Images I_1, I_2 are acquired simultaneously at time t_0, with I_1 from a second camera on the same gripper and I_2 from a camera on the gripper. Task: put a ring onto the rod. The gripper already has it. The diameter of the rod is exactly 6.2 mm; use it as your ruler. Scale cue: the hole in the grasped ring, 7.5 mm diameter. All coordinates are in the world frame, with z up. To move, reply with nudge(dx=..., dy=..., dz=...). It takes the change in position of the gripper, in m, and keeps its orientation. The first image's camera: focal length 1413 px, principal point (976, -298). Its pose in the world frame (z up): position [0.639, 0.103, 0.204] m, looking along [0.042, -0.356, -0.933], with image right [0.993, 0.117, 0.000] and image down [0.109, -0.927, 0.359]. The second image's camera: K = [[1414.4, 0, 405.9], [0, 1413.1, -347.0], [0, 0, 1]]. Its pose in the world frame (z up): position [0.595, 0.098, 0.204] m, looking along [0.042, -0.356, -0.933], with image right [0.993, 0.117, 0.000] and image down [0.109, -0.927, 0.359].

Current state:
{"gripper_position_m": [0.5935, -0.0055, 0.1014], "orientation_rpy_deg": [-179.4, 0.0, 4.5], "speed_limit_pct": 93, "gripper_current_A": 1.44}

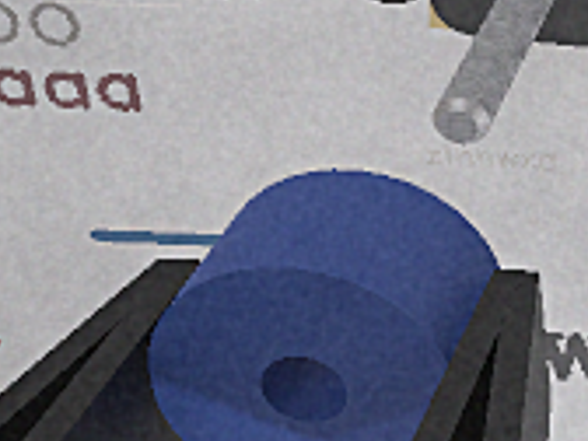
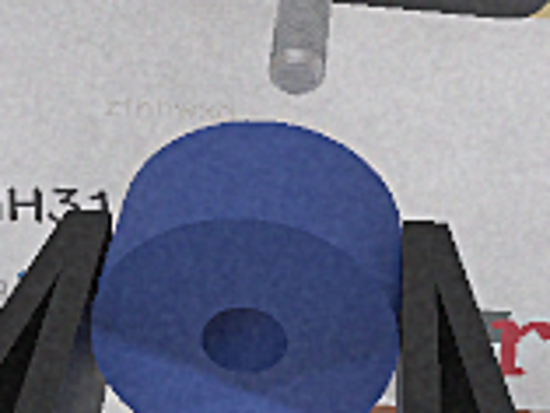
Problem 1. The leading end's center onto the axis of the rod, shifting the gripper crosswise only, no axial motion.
nudge(dx=0.0016, dy=0.0020, dz=0.0000)
